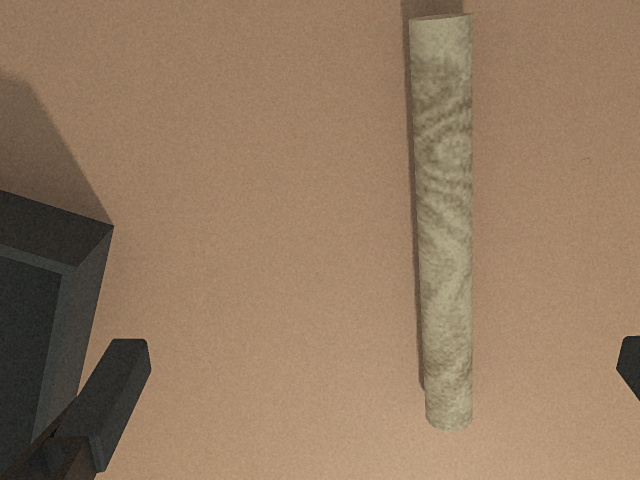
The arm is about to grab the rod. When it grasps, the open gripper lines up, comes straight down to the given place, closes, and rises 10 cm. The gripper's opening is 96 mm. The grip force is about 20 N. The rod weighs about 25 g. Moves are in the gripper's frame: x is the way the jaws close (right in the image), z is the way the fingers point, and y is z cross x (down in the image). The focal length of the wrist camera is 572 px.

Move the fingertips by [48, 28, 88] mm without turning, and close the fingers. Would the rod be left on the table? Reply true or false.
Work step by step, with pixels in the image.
Open fingertips: [359, 275] and [625, 273]
Their height above the table: 7 mm
Way in: clear.
The fingers overlap it by 12 mm from their tips.
Width at the pads: 19 mm
Once gripped, the pads press on it about 10° from head-on.
Weight: about 25 g
Center of mass: [445, 246], 13 mm horizontally from the middle of where it's gripped
The pads can hold that.
Answer: false

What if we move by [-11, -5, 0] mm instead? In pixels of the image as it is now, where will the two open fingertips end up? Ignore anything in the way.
[94, 334] and [569, 331]

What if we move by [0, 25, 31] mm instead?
[194, 364] and [548, 362]

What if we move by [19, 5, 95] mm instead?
[278, 212] and [546, 209]

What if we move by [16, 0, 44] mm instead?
[251, 261] and [602, 258]

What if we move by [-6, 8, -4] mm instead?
[120, 399] and [587, 398]

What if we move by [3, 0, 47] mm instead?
[208, 256] and [552, 254]

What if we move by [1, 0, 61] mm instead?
[210, 236] and [527, 233]

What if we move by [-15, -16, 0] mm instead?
[60, 288] and [553, 284]
